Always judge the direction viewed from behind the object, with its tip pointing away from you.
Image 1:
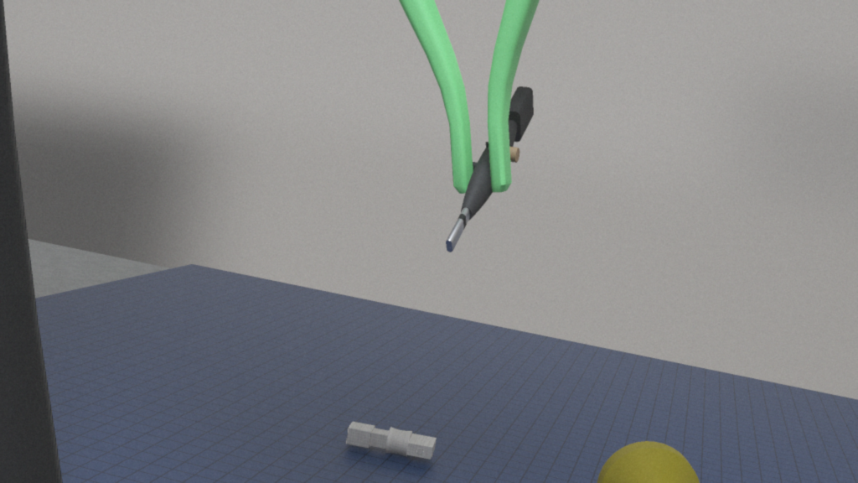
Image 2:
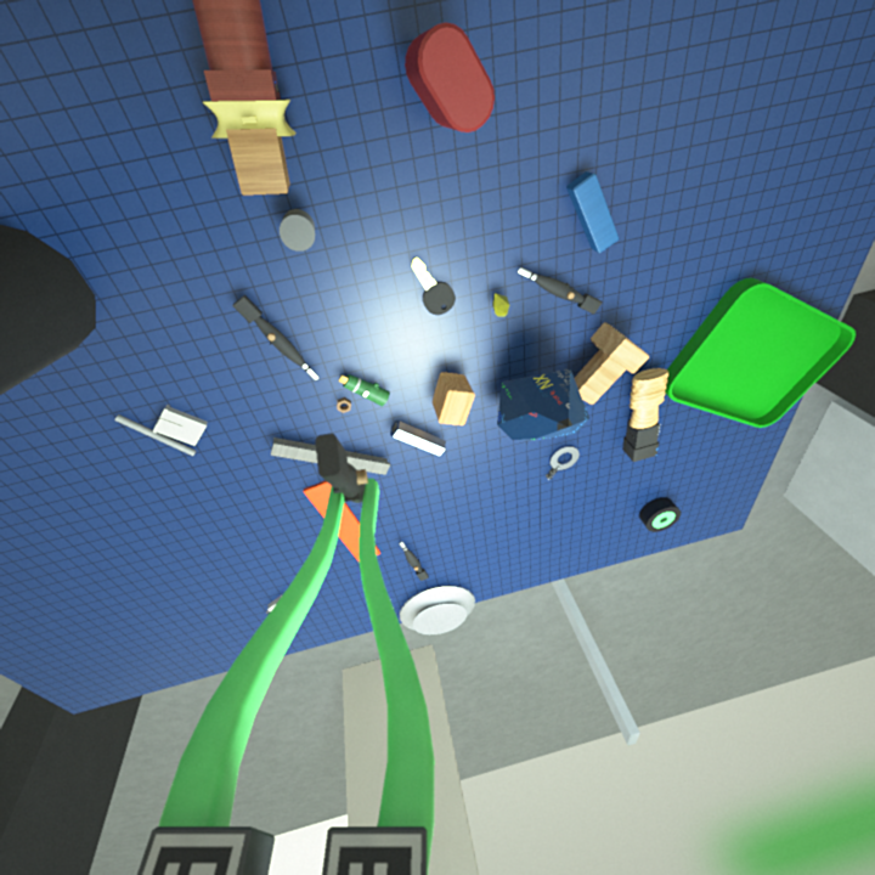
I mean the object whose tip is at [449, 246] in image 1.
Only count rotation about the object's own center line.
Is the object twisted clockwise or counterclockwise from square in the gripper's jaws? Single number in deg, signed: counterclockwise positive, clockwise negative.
10.0
